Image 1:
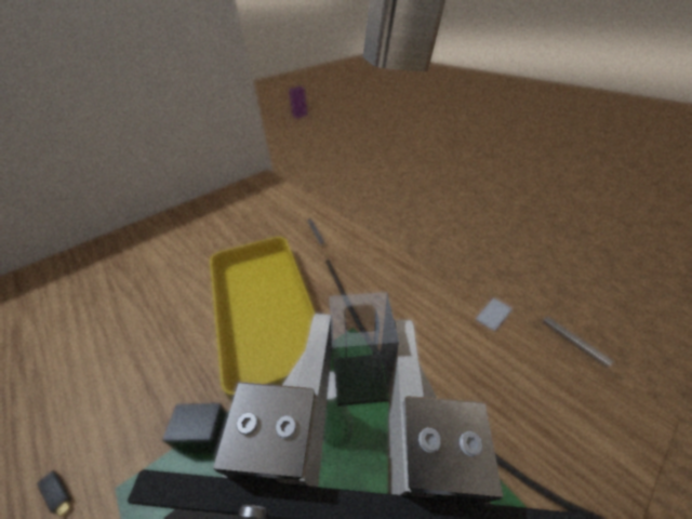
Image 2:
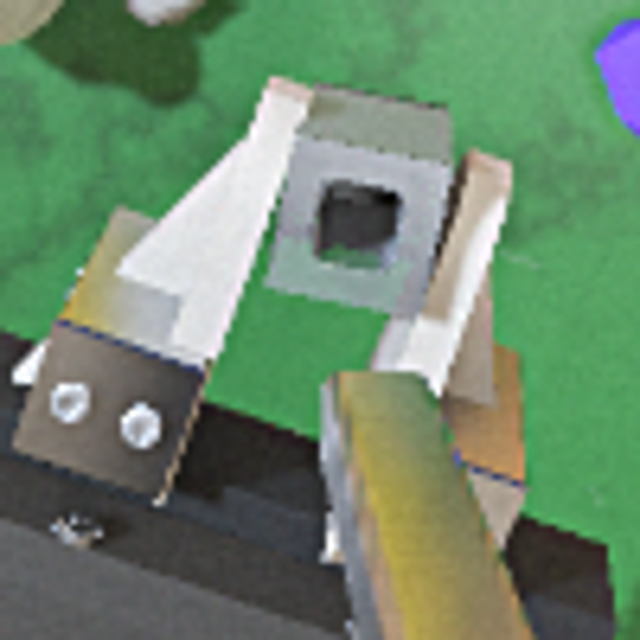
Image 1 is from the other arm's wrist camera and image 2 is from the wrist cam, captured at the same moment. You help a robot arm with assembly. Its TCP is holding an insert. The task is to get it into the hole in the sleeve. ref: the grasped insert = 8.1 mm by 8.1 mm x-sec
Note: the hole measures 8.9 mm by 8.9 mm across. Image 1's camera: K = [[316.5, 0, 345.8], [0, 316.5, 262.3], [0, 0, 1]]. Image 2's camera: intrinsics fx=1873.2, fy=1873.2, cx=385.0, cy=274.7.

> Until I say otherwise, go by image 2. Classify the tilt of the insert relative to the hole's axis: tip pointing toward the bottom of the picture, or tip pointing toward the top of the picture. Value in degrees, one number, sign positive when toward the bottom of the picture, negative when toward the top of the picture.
-1
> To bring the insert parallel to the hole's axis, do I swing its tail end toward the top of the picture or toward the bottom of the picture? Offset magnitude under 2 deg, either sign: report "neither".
neither
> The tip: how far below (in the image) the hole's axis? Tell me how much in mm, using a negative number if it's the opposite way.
0.7
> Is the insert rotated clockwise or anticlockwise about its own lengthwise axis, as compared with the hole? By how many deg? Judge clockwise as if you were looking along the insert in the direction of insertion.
Anticlockwise, 8 deg
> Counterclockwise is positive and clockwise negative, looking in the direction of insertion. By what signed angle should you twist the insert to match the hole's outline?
-8°
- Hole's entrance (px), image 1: (361, 317)
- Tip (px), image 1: (394, 63)
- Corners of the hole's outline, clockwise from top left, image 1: (343, 305), (375, 303), (381, 330), (346, 333)
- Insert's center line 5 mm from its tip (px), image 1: (402, 19)
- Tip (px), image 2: (376, 422)
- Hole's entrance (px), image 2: (358, 227)
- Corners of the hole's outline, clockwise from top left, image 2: (324, 178), (408, 195), (391, 276), (308, 260)
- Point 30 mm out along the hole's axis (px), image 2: (346, 307)
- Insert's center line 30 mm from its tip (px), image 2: (430, 600)
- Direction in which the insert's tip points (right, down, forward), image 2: [-0.11, -0.27, 0.96]
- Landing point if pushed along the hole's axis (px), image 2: (391, 234)
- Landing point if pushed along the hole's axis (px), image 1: (374, 316)
